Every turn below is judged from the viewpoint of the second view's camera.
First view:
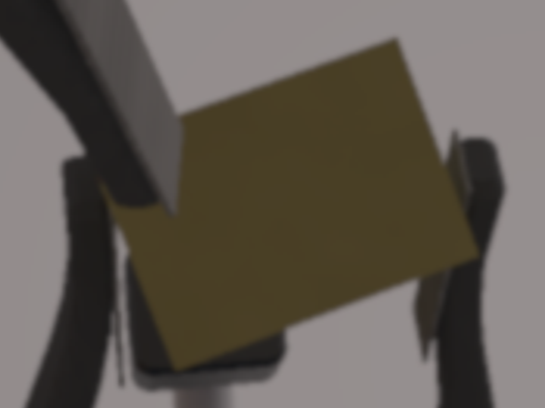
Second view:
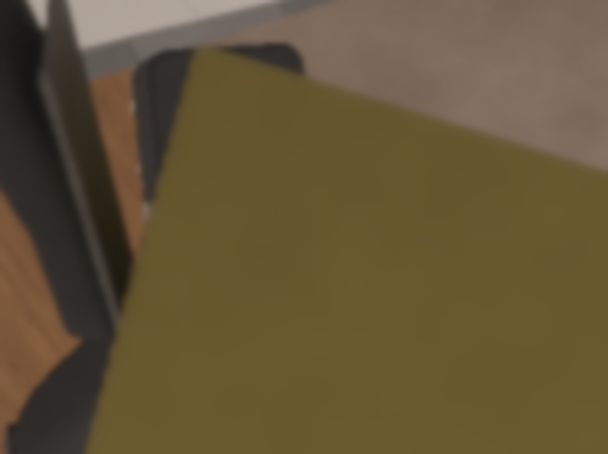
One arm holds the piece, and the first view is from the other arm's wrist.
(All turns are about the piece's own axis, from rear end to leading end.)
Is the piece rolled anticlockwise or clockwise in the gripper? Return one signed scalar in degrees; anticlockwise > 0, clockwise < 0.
-17.0
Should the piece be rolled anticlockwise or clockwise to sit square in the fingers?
anticlockwise
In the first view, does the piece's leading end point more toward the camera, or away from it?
toward
